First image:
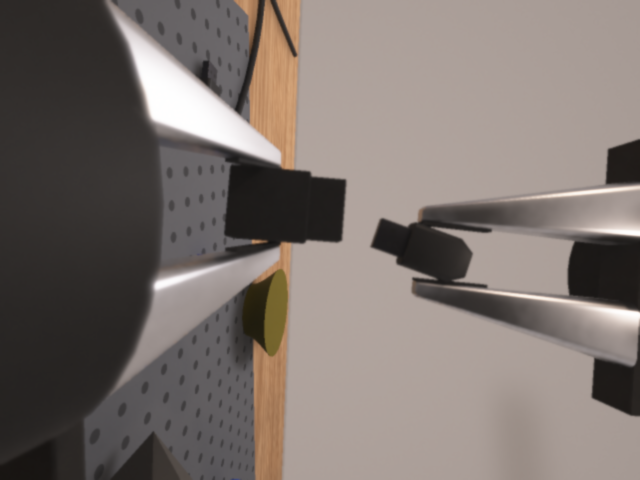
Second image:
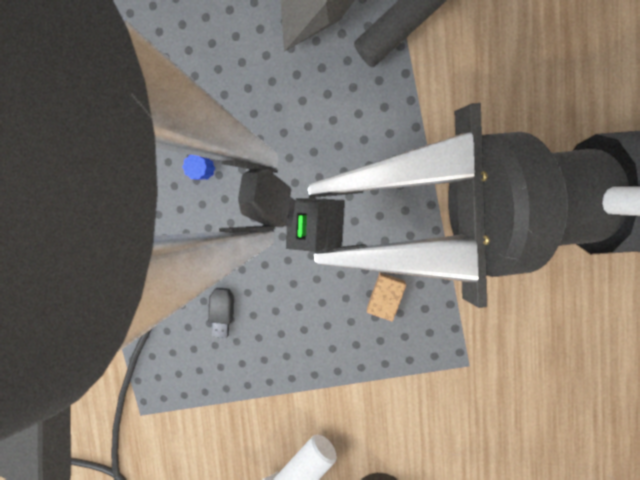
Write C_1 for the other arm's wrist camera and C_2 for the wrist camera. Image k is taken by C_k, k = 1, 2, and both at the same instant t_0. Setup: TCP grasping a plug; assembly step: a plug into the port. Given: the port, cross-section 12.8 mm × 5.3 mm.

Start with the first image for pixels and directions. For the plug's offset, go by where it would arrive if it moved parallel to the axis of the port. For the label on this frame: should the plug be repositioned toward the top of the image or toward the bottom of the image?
Top
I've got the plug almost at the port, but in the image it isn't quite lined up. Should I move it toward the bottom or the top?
top
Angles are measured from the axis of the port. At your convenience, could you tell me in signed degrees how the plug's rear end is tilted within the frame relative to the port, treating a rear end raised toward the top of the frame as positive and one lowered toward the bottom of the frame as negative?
-15°
